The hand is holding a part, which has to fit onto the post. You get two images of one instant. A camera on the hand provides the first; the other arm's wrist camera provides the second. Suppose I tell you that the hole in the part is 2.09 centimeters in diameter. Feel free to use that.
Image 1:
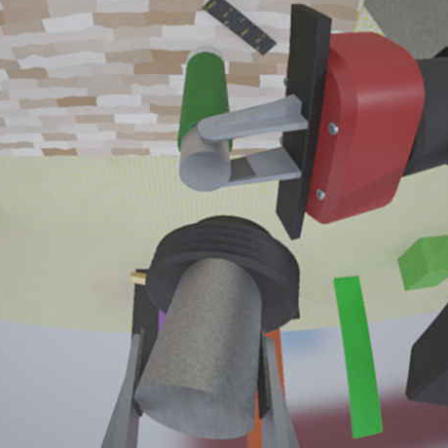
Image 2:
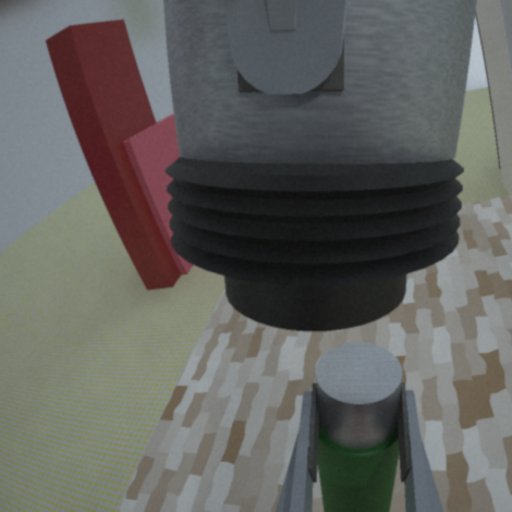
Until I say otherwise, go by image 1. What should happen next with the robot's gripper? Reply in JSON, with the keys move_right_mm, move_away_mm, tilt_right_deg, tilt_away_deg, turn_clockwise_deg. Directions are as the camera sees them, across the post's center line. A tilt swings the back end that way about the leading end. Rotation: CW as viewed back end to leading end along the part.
{"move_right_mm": -9.0, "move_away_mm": -8.0, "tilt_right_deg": 11, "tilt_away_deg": 1, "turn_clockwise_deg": 0}

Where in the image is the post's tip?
(204, 172)

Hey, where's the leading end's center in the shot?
(230, 246)

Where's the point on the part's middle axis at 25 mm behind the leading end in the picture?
(218, 308)

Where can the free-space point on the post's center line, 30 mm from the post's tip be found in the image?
(204, 229)

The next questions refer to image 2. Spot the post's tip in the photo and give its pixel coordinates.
(359, 371)

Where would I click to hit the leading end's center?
(315, 286)

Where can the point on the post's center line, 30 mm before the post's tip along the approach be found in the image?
(360, 266)

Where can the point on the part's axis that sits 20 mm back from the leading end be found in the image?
(314, 175)

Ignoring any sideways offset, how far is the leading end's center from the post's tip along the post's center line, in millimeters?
31.3 mm

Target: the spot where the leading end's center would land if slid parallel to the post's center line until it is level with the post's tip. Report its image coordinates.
(323, 399)

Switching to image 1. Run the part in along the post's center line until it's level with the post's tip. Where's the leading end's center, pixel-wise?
(227, 187)
